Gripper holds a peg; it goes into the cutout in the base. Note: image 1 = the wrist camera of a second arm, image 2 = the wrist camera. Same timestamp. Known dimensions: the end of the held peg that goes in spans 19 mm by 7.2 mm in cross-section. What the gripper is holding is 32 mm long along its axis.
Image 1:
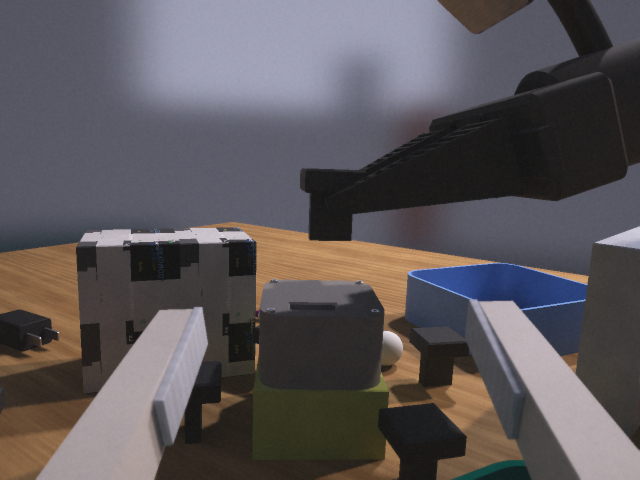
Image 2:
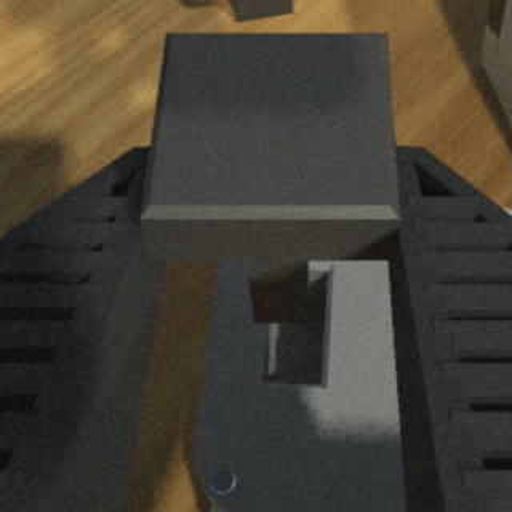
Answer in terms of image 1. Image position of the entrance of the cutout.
(313, 306)
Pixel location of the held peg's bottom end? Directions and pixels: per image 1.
(329, 239)
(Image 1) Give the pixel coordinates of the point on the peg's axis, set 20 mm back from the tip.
(331, 196)
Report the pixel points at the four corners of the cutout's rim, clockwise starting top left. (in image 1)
(290, 302), (335, 303), (337, 309), (290, 309)
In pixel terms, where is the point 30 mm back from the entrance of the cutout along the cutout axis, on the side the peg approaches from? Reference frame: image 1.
(315, 243)
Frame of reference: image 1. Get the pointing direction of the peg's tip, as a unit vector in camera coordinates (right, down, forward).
[-0.03, 0.99, 0.14]
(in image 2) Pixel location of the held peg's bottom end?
(282, 260)
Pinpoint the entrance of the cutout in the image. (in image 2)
(296, 321)
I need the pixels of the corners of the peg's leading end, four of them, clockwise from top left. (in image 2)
(259, 204), (309, 204), (308, 323), (254, 323)
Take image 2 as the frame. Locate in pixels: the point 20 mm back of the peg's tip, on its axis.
(277, 177)
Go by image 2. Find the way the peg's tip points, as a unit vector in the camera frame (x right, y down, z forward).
[0.00, 0.60, 0.80]
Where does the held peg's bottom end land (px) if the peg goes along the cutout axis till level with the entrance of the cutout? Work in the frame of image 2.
(296, 357)
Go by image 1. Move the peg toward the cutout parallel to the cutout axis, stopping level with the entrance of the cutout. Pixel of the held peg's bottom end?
(327, 306)
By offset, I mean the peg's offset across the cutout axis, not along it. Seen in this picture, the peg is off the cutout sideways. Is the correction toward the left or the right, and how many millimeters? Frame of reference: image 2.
Toward the right, 0.8 mm
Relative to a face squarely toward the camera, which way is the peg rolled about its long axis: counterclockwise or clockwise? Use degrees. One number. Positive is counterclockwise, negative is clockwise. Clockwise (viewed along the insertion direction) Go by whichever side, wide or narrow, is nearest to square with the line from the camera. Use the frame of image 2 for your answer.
-4.7
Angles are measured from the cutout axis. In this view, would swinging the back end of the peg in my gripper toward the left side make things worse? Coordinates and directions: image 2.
No
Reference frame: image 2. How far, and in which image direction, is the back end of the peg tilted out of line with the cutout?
2.0° to the right
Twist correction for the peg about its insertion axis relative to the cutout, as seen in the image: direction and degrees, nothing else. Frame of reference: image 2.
clockwise 3.4°
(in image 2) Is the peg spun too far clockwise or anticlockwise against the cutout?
anticlockwise
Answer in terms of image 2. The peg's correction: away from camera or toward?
Away from the camera.
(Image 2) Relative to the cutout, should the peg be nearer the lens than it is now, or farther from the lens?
Farther
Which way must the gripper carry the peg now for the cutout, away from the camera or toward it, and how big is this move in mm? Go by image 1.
Toward the camera, 0.9 mm.
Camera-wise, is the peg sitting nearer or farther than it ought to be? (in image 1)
farther
